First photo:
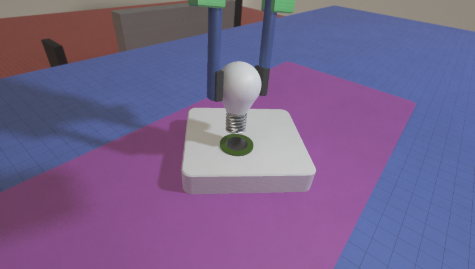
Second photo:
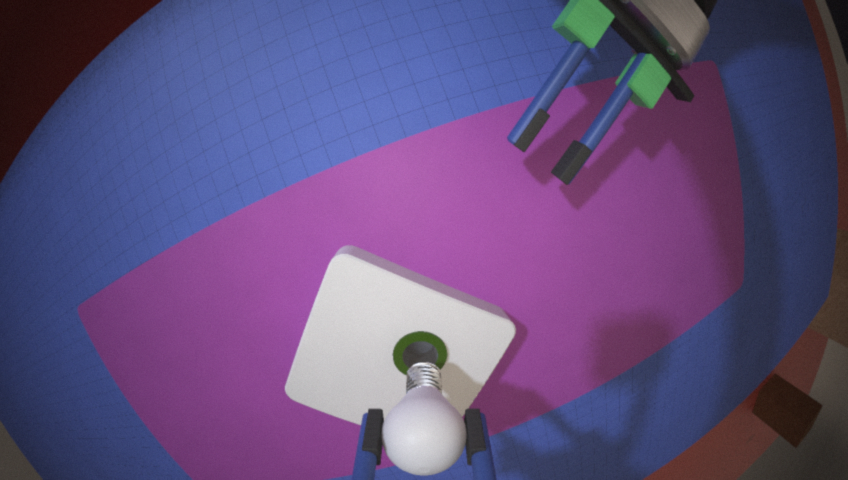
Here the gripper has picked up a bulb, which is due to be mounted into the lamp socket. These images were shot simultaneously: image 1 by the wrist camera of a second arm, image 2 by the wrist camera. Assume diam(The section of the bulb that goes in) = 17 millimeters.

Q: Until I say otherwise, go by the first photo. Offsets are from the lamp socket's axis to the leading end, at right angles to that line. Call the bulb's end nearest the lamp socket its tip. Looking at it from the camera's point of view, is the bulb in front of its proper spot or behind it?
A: behind
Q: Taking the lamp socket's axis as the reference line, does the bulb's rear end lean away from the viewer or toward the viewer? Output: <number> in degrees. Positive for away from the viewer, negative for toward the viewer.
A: +10
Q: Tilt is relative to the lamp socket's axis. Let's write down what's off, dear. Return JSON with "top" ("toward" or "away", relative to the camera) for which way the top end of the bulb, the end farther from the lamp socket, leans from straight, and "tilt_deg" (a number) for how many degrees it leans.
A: {"top": "away", "tilt_deg": 10}
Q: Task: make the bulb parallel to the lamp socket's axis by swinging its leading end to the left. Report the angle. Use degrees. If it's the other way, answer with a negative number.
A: +1
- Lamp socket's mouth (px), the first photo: (236, 143)
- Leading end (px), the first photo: (235, 130)
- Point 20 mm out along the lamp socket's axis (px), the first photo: (238, 123)
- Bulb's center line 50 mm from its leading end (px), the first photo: (239, 68)
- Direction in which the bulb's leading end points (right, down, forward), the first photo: [-0.07, 0.90, 0.44]
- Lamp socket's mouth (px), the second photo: (420, 356)
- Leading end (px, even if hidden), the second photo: (424, 373)
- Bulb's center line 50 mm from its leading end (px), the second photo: (424, 460)
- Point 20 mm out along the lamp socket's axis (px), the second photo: (423, 378)
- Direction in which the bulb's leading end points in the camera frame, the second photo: [0.00, -0.35, 0.94]
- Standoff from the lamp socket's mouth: 13 mm
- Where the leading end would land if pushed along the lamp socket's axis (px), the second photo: (421, 360)
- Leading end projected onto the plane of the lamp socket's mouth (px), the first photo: (234, 142)
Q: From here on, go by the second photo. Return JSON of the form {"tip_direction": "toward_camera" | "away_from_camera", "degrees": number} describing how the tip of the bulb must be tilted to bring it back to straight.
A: {"tip_direction": "away_from_camera", "degrees": 8}
